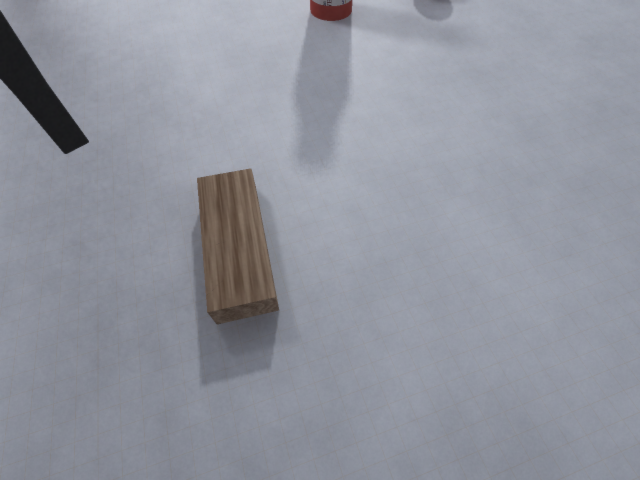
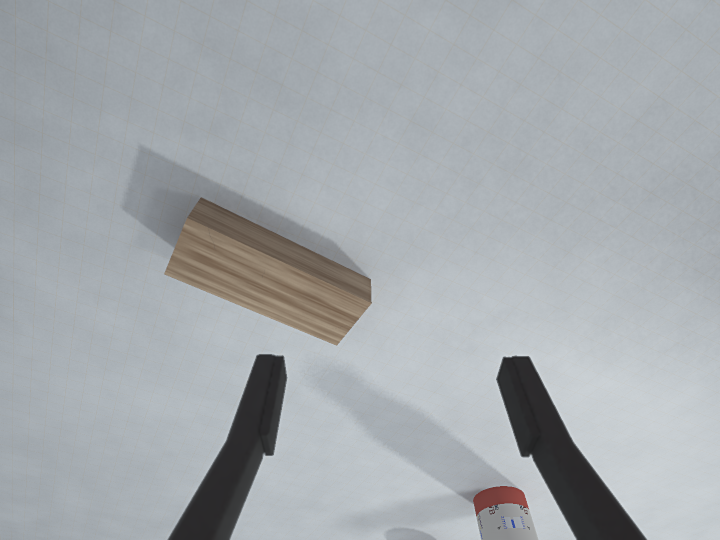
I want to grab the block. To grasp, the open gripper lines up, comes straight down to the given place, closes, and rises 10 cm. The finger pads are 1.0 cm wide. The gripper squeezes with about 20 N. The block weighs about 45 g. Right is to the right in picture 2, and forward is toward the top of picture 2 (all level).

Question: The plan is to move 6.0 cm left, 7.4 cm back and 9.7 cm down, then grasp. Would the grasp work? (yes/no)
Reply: no
